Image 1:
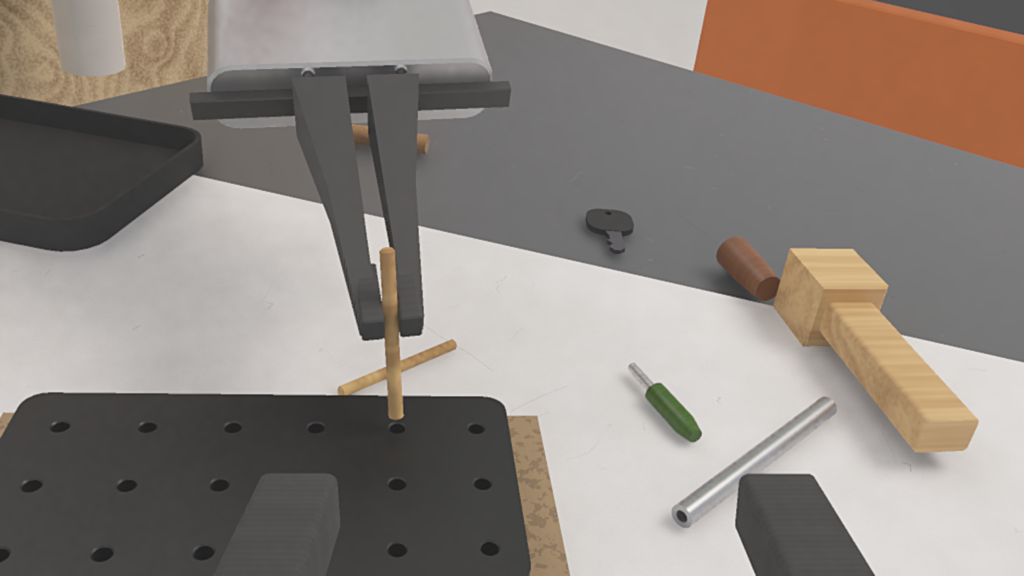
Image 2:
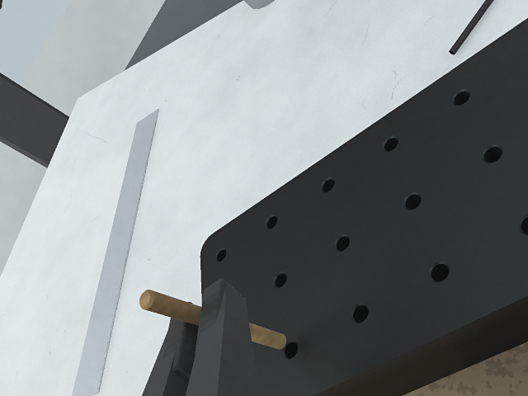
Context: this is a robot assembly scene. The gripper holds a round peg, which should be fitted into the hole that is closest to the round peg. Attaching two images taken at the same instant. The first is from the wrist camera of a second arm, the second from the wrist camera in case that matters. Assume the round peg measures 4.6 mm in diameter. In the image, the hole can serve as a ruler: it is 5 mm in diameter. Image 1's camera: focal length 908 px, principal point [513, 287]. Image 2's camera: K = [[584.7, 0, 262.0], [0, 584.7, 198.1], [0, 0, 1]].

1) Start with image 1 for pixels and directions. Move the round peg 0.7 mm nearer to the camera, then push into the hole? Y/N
No. That move goes the wrong way. Swing the round peg's tail end 4.8° to the right and 11.3° nearer to the camera, pivoting on its tip. Shift the round peg 0.7 mm further from the camera. Then slide it straight in.
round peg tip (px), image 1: [396, 417]
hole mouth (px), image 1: [397, 427]
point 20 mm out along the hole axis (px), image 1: [399, 377]
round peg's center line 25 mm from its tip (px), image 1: [392, 345]
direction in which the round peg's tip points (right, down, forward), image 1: [0.01, 0.94, 0.34]
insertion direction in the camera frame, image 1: [-0.10, 0.85, 0.51]
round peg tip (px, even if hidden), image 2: [281, 341]
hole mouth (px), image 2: [290, 349]
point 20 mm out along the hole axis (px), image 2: [244, 326]
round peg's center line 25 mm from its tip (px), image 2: [229, 325]
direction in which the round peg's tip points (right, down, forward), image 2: [0.57, 0.35, 0.75]
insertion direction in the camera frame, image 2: [0.66, 0.47, 0.59]
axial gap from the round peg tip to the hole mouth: 4.6 mm
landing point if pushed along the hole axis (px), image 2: [291, 346]
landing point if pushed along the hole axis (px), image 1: [395, 429]
